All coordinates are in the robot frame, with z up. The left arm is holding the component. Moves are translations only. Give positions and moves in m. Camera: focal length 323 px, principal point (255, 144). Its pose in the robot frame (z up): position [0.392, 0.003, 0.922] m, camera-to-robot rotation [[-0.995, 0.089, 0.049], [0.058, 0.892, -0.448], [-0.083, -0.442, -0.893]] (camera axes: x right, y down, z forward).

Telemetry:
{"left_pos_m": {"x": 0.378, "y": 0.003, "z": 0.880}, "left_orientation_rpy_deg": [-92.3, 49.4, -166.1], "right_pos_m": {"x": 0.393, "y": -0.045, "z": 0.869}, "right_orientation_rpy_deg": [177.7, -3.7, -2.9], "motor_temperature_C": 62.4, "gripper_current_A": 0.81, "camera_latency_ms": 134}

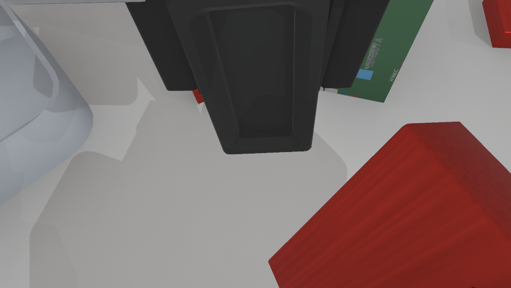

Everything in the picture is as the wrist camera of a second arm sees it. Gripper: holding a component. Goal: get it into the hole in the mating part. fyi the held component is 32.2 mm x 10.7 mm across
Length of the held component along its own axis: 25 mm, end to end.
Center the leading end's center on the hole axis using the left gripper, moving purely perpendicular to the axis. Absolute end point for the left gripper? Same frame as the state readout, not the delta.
{"x": 0.390, "y": 0.002, "z": 0.879}
